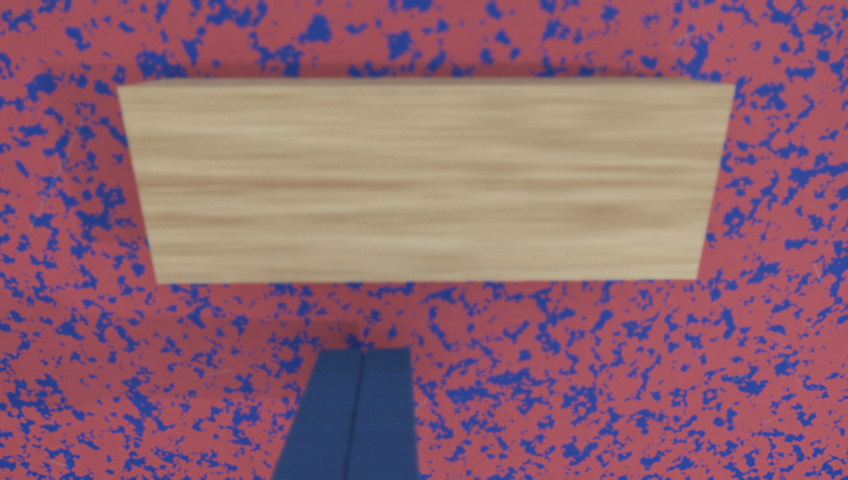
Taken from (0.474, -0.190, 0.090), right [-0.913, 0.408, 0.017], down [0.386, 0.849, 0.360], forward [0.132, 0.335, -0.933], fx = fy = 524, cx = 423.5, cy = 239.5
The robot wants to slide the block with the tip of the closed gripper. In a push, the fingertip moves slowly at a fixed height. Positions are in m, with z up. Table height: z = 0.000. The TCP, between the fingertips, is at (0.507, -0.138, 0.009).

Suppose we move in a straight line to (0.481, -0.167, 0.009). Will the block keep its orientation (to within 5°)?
Yes
